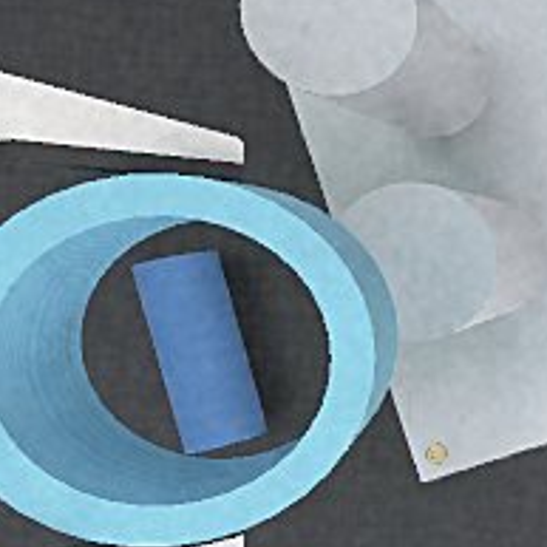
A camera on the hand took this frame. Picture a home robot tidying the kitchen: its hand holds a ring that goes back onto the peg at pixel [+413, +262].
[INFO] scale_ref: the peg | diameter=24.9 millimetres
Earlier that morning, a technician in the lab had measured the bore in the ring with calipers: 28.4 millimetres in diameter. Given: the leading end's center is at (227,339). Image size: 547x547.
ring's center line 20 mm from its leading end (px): (167,361)
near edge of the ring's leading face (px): (396,313)
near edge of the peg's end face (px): (495,251)
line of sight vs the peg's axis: 15 degrees
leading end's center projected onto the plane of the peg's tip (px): (336,316)
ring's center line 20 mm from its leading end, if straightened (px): (129,358)
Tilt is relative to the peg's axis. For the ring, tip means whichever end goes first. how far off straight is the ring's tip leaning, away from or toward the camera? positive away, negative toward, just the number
+9°
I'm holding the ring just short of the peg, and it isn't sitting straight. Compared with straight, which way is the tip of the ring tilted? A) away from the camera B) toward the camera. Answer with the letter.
A
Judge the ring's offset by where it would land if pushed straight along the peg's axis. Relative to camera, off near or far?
Far
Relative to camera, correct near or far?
Near
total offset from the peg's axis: 13.9 mm
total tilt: 9 degrees
